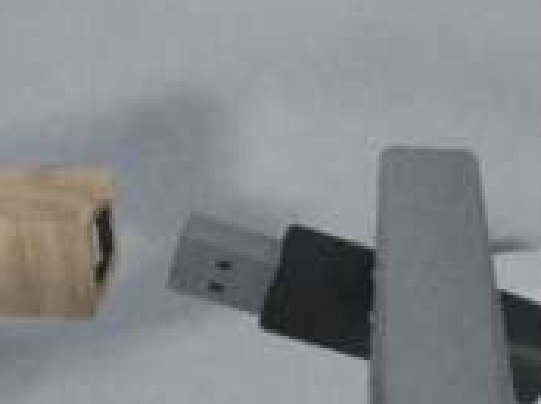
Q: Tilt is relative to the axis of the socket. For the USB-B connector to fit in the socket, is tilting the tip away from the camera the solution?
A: Yes
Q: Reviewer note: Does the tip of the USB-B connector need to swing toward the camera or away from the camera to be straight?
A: The tip needs to swing 10° away from the camera.
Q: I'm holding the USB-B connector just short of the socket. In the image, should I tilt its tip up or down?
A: Down
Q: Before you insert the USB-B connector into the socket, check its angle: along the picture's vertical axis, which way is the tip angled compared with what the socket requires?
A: Up
